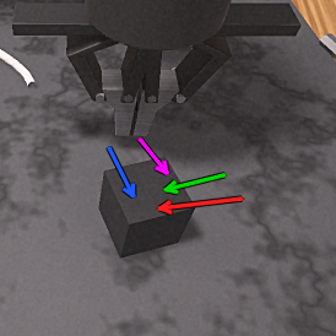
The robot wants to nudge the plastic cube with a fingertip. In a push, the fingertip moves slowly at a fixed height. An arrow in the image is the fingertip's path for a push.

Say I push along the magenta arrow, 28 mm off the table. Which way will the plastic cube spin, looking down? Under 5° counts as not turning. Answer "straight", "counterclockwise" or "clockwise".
clockwise
